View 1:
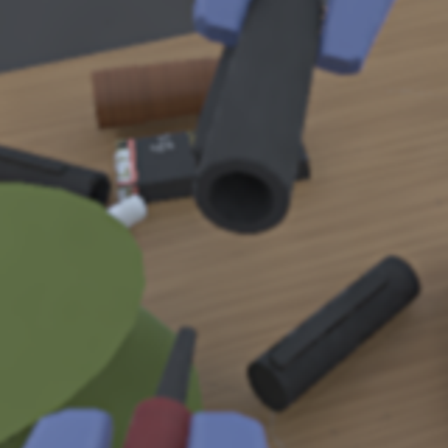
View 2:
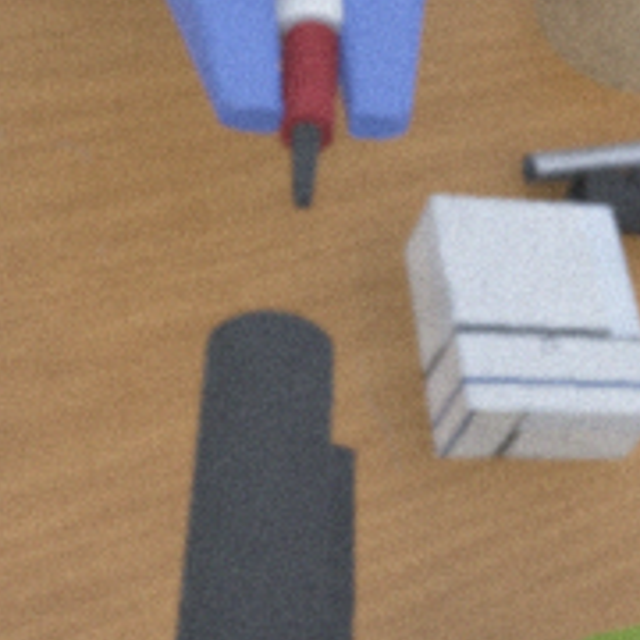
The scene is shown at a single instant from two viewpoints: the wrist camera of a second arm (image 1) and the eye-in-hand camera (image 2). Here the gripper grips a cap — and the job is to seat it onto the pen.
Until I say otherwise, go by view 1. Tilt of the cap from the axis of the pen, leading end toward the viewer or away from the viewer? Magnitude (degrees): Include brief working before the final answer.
Leading end at [241, 198]
30 mm back along its center line: [272, 69]
If it were straight, that would be at [273, 62]
The difference has a component of 7.6 px away from the viewer
At about 5.47 px/mm, that's 7.6 / 5.47 = 1.4 mm
Its tail end leans asin(1.4 / 30) = 3° that way, so its leading end points toward the viewer
Final answer: 3° toward
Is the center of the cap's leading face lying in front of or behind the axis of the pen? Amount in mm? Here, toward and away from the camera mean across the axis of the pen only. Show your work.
View 1: leading end at [241, 198], pen at [187, 332]
View 2: leading end at [270, 347], pen at [302, 202]
Let g be the gap along the axis, d the offset away from view 1's camera, and s the offset to the right in view 1
s ≈ 2.2 mm
In view 1 it looks 17.0 mm out along the axis: 0.77 g - 0.64 d + 0.01 s = 17.0
In view 2 it looks 14.1 mm out along the axis: 0.71 g + 0.7 d + 0.08 s = 14.1
Solving: g = 20.9 mm, d = -1.3 mm
Final answer: 1.3 mm in front
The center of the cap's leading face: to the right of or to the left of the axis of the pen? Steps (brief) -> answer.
Leading end at [241, 198], pen at [187, 332]
Gap along the axis ≈ 21.0 mm
Pushed straight on, it lands at [209, 329]
Its miss has a component of 20.3 px to the right
Scale that way ≈ 9.23 px/mm
Offset = 20.3 / 9.23 = 2.2 mm
Final answer: right
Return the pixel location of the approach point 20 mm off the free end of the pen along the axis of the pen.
[220, 207]
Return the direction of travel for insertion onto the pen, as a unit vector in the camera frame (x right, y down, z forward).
[-0.15, 0.51, -0.85]
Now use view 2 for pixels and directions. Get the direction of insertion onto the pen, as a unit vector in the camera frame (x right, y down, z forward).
[0.01, -0.71, 0.71]
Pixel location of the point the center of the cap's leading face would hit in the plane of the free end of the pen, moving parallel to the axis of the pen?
[281, 194]
